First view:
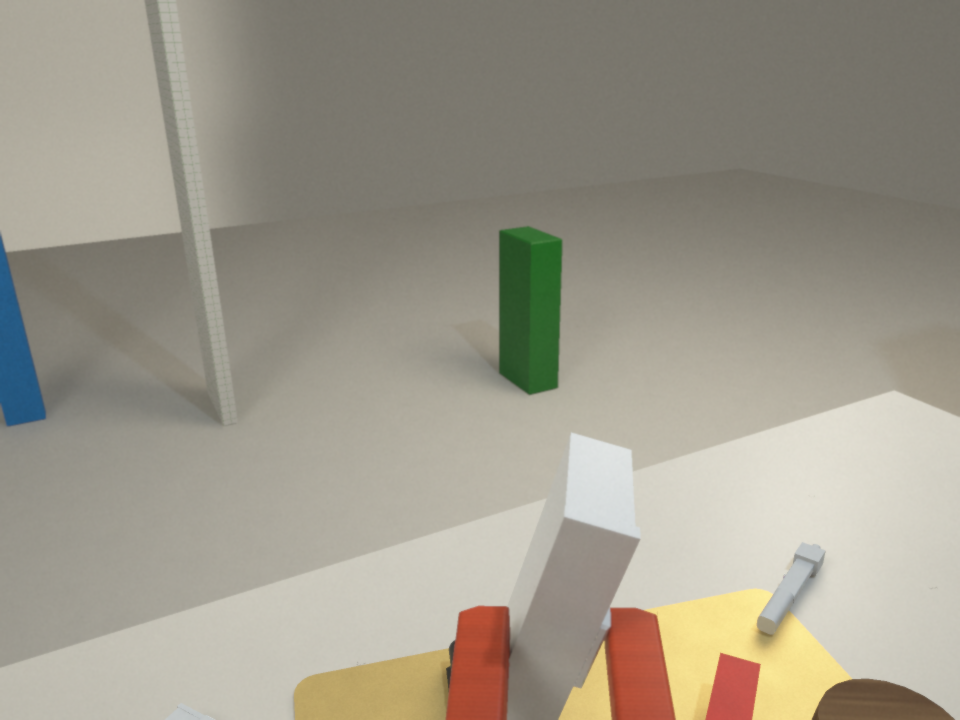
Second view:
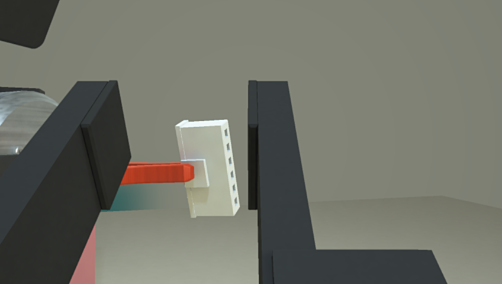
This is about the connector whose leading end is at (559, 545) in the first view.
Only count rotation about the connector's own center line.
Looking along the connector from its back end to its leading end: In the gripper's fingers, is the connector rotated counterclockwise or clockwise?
Clockwise

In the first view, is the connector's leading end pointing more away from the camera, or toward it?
Away

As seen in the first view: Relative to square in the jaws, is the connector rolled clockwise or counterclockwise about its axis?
Clockwise

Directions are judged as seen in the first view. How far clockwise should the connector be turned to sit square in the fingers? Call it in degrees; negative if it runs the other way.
-16.9
